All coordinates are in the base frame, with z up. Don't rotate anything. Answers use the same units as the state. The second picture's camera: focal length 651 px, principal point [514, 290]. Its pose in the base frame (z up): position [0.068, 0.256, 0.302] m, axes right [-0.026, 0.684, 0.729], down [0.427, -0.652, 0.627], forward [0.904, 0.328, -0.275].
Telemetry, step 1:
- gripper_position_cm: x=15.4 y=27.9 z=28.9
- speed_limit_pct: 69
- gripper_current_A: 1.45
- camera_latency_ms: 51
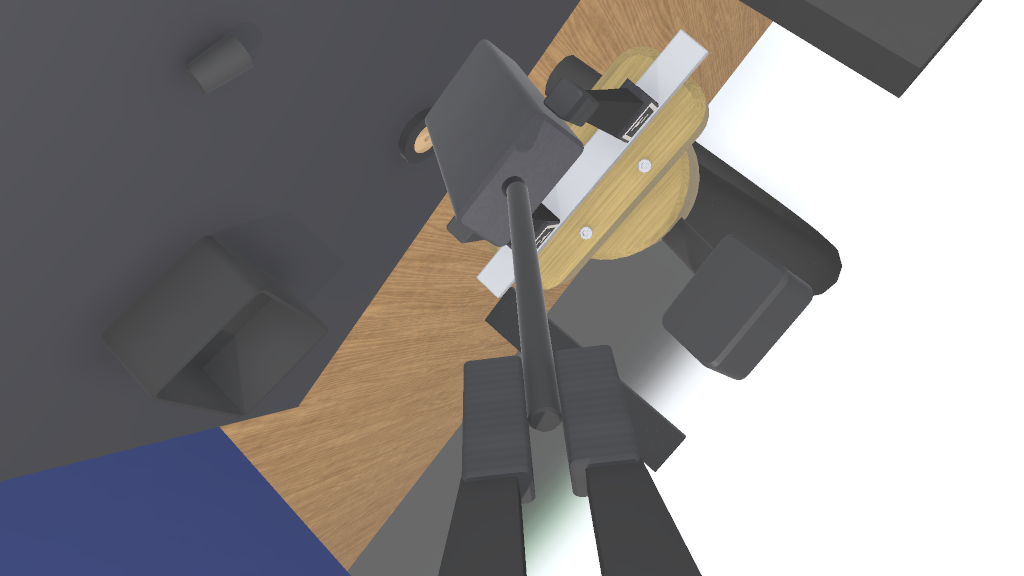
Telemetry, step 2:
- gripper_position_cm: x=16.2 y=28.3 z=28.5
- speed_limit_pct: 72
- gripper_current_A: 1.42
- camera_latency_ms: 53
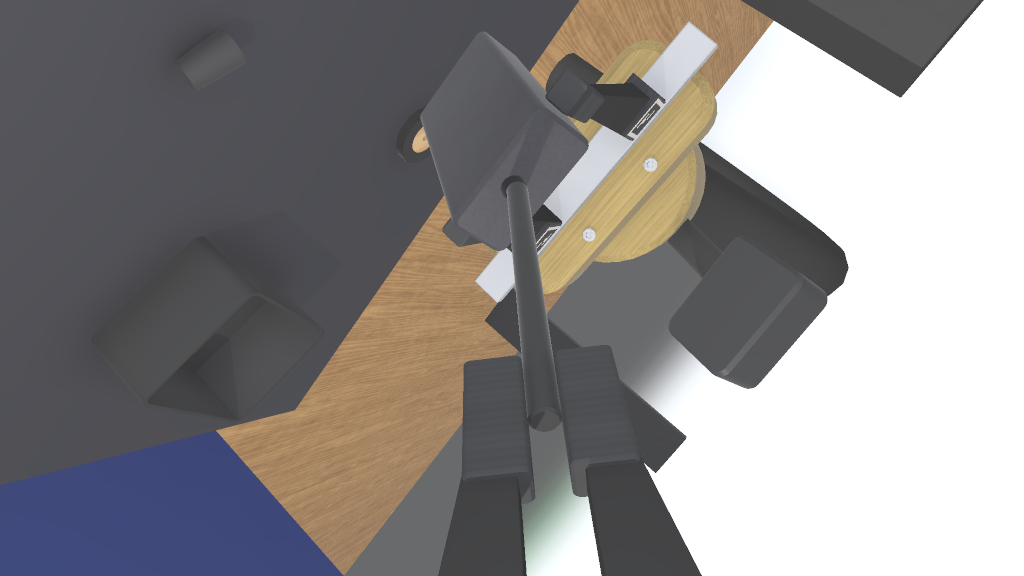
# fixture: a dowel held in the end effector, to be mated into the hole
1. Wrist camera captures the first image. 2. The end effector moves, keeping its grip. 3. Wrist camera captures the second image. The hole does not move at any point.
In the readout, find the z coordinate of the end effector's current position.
28.5 cm
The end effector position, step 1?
x=15.4 y=27.9 z=28.9
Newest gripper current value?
1.42 A
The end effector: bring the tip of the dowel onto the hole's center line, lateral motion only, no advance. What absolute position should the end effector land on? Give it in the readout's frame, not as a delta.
x=16.2 y=28.3 z=28.5
